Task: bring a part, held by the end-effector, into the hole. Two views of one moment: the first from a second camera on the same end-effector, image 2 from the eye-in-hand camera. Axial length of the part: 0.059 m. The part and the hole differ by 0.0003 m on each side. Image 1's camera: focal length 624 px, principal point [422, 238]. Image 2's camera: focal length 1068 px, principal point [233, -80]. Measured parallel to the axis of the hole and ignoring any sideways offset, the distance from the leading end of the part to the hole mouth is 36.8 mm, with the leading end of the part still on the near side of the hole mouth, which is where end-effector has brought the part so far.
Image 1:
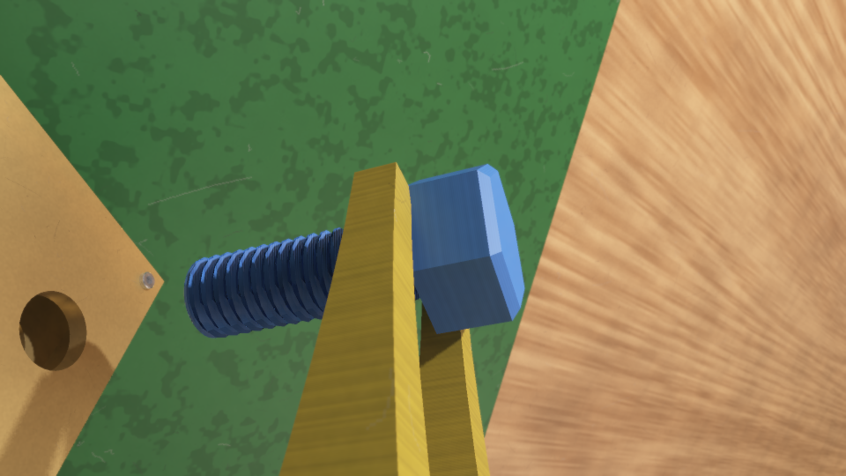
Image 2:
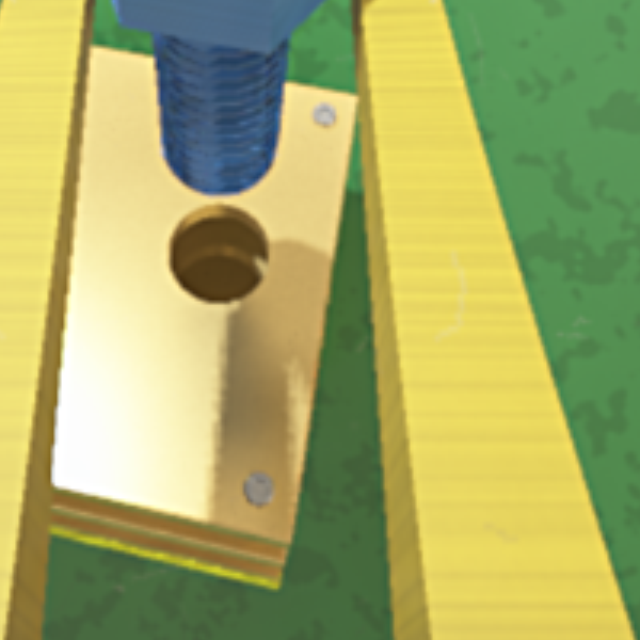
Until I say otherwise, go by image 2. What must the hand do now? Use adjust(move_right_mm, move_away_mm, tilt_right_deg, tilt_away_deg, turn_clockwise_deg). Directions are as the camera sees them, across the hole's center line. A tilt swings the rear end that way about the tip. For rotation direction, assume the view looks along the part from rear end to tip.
adjust(0.0, 0.0, 0, 0, 0)
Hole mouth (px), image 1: [54, 330]
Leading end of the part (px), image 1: [208, 298]
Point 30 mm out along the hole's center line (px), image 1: [178, 304]
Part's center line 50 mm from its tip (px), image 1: [458, 247]
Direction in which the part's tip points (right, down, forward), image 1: [-0.95, 0.20, 0.25]
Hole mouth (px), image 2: [218, 252]
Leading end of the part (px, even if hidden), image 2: [220, 144]
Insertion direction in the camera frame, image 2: [-0.01, 0.63, 0.77]
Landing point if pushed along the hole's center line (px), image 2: [219, 252]
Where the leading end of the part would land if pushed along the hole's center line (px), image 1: [55, 330]
